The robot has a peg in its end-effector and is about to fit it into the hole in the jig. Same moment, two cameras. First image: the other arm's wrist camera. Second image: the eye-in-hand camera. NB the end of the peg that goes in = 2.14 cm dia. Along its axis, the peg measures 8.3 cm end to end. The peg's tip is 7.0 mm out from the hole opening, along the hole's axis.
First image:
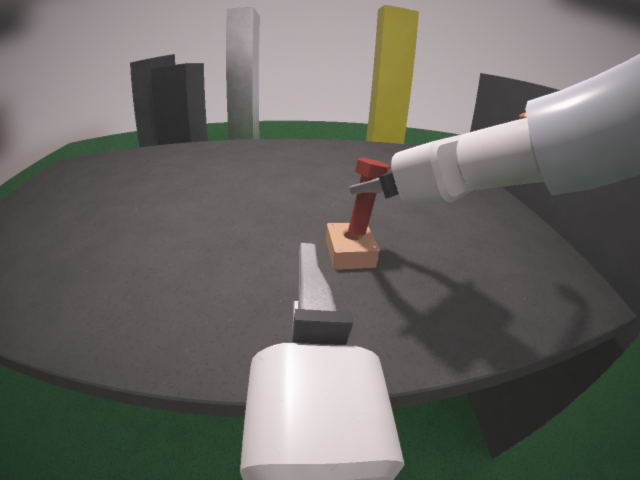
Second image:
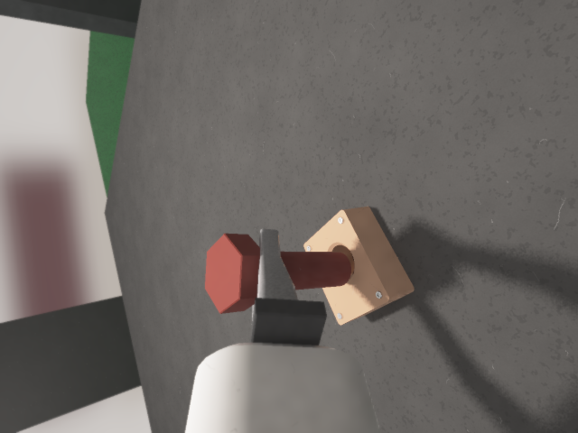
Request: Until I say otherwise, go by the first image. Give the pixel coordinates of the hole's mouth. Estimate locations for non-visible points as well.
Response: [353, 234]

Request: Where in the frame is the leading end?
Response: [357, 231]

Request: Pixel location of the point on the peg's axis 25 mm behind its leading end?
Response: [362, 211]

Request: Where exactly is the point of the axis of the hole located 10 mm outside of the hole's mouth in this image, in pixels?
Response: [354, 227]

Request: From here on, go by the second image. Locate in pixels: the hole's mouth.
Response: [340, 261]

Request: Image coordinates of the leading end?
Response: [338, 269]

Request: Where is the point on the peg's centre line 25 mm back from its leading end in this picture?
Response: [309, 270]

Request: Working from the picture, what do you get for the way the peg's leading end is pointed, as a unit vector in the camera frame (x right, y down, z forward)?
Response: [0.77, 0.08, 0.64]

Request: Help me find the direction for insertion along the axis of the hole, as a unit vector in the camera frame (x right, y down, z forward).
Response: [0.81, -0.11, 0.58]

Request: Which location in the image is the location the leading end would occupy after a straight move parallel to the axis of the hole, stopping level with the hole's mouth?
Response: [345, 266]

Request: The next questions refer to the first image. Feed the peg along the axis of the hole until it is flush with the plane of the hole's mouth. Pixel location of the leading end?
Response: [356, 236]

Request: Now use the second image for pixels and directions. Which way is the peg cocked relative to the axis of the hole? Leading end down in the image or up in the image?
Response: Down

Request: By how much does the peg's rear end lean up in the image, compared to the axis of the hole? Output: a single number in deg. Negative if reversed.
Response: 9

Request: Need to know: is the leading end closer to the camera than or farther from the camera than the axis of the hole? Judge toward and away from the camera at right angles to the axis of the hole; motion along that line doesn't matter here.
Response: Closer

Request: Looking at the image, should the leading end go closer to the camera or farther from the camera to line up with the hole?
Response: Farther

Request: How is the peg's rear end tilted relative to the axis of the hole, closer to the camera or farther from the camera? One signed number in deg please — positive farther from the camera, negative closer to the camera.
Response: -7

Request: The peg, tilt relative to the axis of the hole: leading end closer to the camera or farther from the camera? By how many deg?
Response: 7° farther

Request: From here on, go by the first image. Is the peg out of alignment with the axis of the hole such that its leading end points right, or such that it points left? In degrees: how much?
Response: 6° left

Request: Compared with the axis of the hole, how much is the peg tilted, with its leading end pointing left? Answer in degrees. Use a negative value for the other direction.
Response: 6
